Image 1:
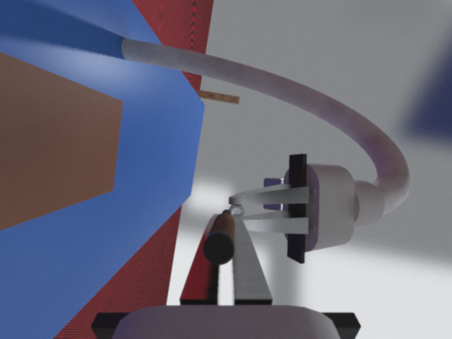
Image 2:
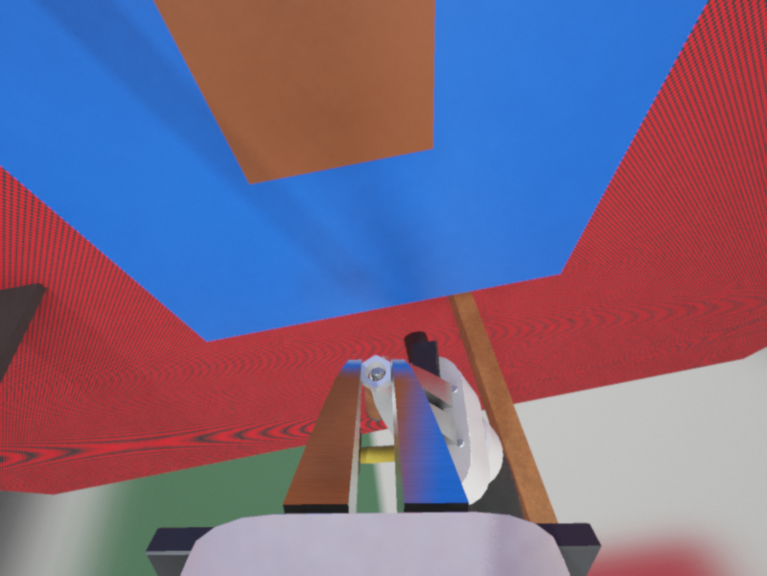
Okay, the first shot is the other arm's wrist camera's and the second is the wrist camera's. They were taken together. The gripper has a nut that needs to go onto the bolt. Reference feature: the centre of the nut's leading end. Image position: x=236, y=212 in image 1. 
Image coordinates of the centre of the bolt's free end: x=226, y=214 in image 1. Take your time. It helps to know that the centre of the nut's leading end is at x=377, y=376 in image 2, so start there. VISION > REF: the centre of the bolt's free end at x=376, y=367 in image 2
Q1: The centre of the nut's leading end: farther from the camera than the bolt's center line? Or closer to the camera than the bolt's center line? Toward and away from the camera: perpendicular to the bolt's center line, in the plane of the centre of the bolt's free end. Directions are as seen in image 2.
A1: Closer

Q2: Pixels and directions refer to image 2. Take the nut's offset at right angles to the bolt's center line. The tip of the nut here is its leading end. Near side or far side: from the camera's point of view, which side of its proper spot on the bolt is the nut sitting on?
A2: Near side

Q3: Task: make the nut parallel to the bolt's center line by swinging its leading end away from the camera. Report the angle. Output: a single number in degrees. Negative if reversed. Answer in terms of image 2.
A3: 0

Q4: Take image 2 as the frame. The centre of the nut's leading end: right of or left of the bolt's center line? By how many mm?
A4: Right, 0.5 mm
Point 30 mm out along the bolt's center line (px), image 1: x=228, y=207
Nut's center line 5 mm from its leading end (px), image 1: x=236, y=210
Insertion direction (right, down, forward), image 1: [-0.05, -0.01, -1.00]
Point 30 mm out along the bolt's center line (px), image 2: x=376, y=339
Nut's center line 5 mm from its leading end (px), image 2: x=376, y=372
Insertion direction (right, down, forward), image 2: [-0.02, 0.56, 0.83]
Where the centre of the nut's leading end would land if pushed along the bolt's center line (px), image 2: x=377, y=383
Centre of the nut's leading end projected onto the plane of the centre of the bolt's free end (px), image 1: x=236, y=215

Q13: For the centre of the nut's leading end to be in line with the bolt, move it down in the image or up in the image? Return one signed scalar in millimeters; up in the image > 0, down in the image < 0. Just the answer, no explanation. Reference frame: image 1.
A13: 0.6

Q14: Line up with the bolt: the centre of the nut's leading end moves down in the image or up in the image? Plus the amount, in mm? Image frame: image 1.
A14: Up, 0.6 mm

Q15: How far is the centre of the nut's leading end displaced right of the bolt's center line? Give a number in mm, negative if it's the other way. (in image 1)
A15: 8.0
